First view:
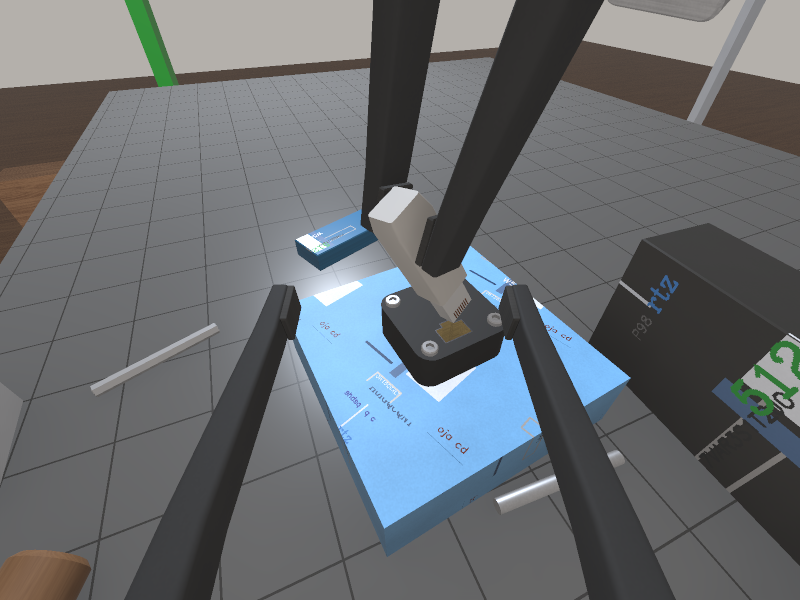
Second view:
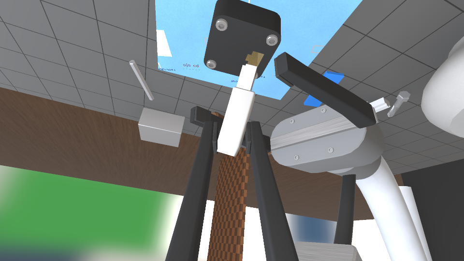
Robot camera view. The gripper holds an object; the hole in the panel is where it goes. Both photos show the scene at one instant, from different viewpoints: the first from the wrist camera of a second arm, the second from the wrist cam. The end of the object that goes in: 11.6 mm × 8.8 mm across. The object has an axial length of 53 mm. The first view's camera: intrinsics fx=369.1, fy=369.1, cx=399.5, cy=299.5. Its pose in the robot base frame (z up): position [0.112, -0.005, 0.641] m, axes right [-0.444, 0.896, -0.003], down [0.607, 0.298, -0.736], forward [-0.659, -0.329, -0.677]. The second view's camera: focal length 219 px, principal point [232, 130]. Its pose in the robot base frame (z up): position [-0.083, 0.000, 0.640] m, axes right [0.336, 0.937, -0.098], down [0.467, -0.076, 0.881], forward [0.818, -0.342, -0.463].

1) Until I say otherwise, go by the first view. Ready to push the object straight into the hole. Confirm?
Not yet. Swing the object's tail end 23° right and 15° to the far side, pivoting on its tip. Roll it 16° clockwise, as seen from its tail end. Move the object 2.8 mm to the near side. Then guide it straight in.
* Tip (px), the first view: [456, 308]
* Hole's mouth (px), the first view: [453, 331]
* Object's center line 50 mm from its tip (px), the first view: [398, 213]
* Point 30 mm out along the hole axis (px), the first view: [462, 270]
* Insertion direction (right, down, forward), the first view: [0.00, 0.74, 0.68]
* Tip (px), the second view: [251, 68]
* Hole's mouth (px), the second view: [255, 59]
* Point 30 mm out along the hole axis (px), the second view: [252, 98]
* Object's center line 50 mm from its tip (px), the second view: [228, 147]
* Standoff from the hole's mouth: 9.6 mm
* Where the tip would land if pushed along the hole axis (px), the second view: [252, 56]
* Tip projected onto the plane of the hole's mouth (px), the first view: [453, 325]
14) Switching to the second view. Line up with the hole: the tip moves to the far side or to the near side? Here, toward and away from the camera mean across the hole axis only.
Far side
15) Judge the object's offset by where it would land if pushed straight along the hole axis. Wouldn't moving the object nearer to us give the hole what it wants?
No
